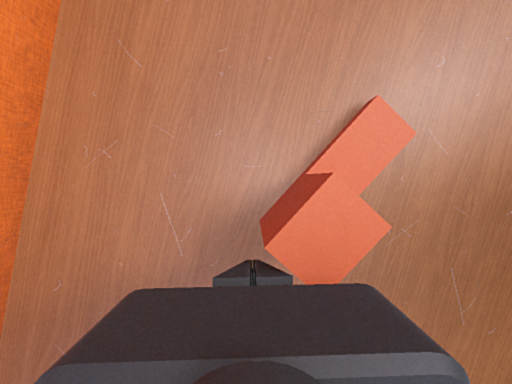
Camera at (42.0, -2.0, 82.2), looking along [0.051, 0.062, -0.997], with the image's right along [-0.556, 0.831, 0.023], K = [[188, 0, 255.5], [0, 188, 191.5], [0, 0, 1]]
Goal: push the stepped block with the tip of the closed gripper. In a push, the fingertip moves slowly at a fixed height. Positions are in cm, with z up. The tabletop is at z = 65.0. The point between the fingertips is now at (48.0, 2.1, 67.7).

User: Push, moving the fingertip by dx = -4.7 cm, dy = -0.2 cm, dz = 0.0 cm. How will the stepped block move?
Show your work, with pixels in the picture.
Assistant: The push goes from (252, 268) to (284, 219).
In the picture, it goes mostly up.
The center of mass is at (322, 203).
The push's line passes left of the center of mass.
Pushing up, left of the center of mass, turns it clockwise.
Answer: It slides, and turns clockwise by about 10° (seen from above).

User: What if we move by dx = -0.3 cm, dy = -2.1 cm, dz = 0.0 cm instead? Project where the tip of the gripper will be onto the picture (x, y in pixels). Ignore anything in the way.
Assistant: (233, 251)

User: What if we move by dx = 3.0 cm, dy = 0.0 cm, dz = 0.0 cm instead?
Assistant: (232, 298)

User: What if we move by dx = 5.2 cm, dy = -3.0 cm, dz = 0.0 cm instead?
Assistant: (185, 301)

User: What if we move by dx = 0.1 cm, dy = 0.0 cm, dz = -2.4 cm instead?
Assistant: (252, 257)

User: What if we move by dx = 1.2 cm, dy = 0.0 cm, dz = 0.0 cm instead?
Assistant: (244, 281)
